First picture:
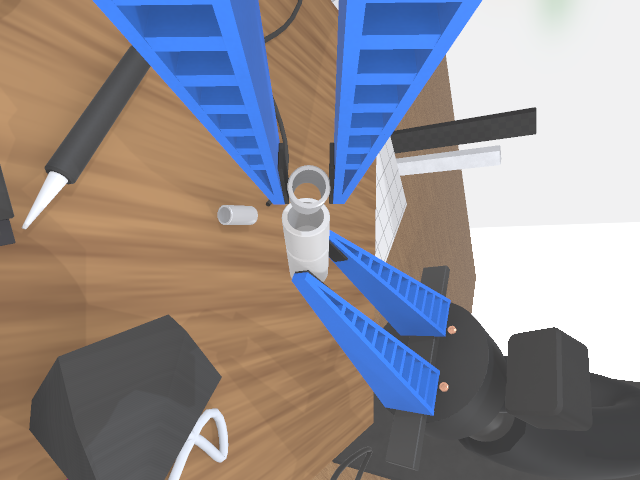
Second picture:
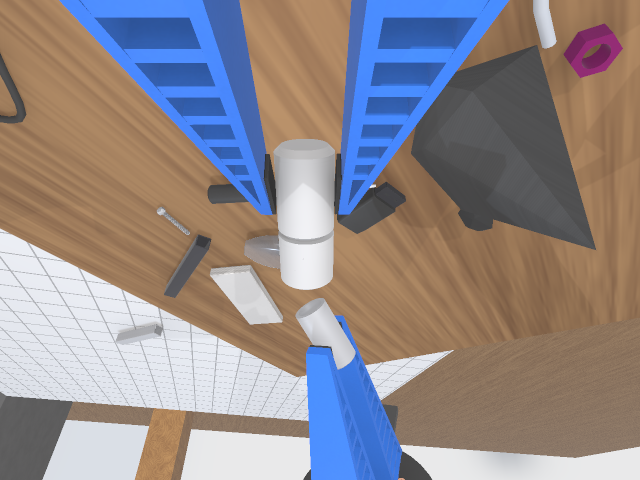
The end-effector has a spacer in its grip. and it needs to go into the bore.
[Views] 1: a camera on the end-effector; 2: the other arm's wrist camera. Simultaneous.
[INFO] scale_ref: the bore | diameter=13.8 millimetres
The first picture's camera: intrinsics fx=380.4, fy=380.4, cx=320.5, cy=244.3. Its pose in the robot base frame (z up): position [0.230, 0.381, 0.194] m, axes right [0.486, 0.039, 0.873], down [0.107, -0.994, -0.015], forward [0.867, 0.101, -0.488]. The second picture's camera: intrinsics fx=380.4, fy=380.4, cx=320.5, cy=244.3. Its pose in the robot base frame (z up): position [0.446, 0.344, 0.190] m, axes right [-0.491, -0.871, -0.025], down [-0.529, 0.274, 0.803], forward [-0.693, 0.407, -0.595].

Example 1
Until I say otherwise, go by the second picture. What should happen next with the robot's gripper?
Tilt the spacer's back end 29 degrees left and 15 degrees to the far side, pivoting on its leading end. Shift the spacer 0.8 mm left and 1.3 mm to the far side. Then guide it straight in.
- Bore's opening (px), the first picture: (305, 216)
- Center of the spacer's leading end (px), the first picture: (307, 196)
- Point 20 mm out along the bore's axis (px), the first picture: (303, 180)
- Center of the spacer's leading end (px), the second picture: (310, 307)
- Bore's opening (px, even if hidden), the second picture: (307, 275)
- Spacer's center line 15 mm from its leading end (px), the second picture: (329, 340)
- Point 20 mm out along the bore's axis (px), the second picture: (308, 320)
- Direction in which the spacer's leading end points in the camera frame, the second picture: [-0.49, -0.85, -0.21]
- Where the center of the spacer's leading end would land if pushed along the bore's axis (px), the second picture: (309, 277)
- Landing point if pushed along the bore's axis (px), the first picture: (308, 218)

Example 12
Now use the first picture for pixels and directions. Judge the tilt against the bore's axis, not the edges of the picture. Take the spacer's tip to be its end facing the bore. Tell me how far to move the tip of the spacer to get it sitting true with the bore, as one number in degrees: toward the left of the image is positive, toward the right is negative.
-2°

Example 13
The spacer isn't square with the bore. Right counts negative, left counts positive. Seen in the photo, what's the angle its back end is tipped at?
-2°
